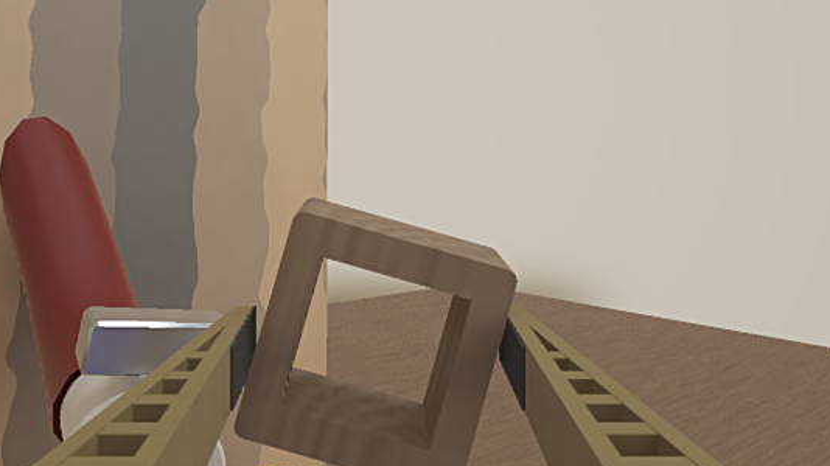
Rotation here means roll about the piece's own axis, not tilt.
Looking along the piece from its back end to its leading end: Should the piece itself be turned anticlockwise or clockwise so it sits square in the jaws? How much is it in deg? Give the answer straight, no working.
16° anticlockwise
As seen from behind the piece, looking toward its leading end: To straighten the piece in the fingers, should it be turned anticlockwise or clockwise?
Anticlockwise
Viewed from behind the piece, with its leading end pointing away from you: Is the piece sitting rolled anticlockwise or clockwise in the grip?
Clockwise
